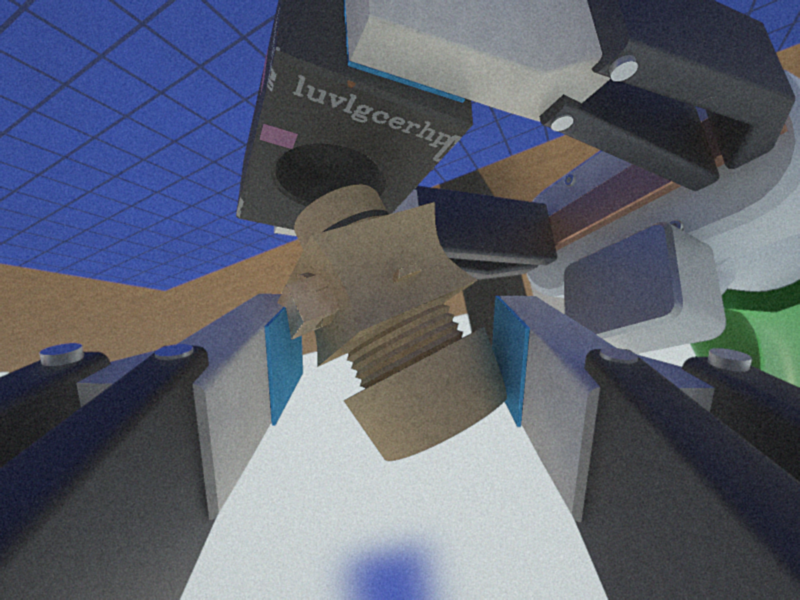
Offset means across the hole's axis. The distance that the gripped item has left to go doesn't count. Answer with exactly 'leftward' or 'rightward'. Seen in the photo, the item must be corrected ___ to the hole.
leftward

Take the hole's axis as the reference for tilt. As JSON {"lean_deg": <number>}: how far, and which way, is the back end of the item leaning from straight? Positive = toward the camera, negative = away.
{"lean_deg": -5}

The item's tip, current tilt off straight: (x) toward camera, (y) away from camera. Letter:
x

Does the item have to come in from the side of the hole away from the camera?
Yes

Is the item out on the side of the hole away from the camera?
Yes

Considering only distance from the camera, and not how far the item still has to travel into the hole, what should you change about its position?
Move it closer to the camera

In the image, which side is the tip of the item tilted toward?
Left
